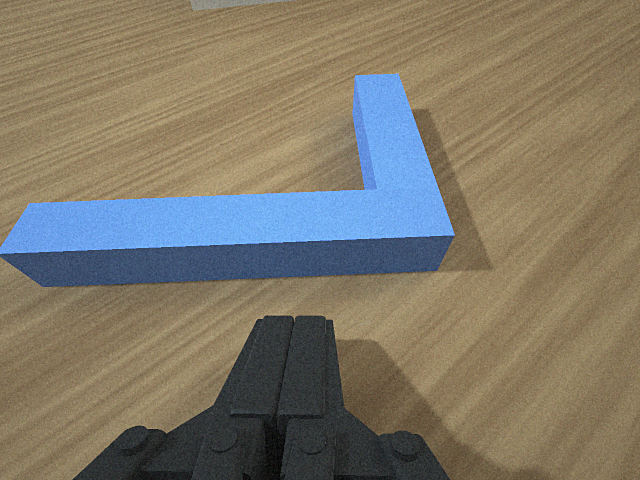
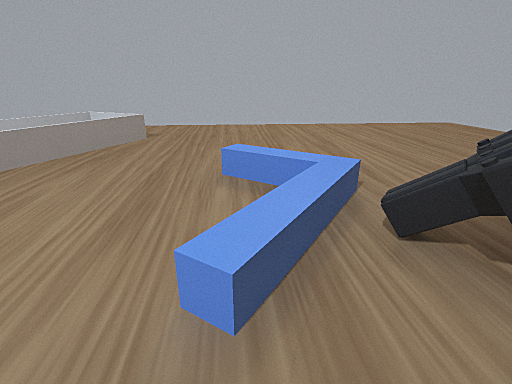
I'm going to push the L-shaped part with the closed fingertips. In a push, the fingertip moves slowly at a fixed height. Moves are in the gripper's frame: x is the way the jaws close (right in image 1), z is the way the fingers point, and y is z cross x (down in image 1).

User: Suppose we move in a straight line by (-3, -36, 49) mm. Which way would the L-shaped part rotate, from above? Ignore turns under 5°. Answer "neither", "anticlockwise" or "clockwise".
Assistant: neither

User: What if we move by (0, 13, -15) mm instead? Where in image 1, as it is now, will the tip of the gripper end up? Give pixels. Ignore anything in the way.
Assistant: (291, 423)

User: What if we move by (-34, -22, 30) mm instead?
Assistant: (208, 243)
